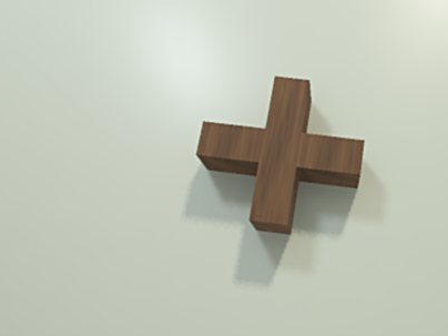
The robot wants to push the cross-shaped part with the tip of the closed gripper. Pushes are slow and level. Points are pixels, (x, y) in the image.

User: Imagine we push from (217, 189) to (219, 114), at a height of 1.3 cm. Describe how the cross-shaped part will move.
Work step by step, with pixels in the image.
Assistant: In the image, it goes mostly up.
The center of mass is at (282, 155).
The push's line passes left of the center of mass.
Pushing up, left of the center of mass, turns it clockwise.
Answer: It slides, and turns clockwise by about 35° (seen from above).
